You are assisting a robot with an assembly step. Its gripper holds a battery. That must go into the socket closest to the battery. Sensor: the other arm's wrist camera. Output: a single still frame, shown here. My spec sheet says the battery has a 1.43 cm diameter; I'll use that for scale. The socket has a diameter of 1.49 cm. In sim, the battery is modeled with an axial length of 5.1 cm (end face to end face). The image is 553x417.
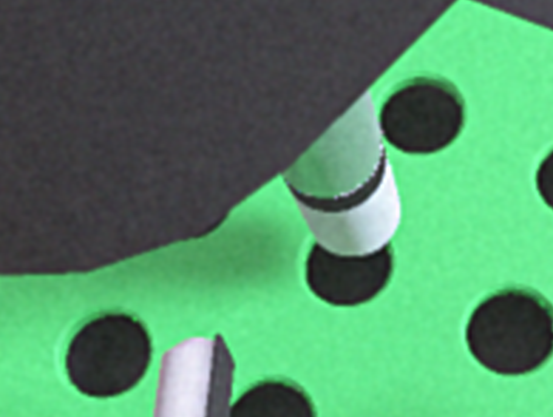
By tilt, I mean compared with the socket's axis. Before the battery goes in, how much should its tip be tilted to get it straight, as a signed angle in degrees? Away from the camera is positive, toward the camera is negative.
-2°

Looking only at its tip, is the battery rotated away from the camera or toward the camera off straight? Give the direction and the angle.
Away from the camera, 2°

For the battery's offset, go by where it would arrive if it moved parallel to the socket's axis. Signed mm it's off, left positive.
-3.8 mm

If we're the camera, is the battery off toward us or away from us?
away from us

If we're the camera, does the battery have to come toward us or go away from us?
toward us
